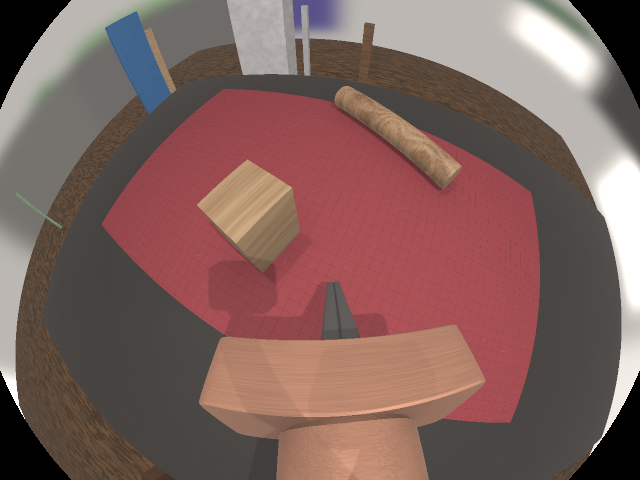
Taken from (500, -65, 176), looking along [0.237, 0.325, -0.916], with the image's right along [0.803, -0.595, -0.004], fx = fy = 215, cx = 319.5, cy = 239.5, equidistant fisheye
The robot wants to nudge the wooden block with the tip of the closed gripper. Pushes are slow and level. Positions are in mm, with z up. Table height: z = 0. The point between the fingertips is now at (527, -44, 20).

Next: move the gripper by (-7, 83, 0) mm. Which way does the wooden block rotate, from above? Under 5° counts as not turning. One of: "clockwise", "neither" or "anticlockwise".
anticlockwise

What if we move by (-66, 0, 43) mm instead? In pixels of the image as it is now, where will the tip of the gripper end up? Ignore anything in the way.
(237, 338)

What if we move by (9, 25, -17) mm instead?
(323, 260)

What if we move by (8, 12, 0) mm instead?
(331, 267)

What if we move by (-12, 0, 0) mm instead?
(320, 294)
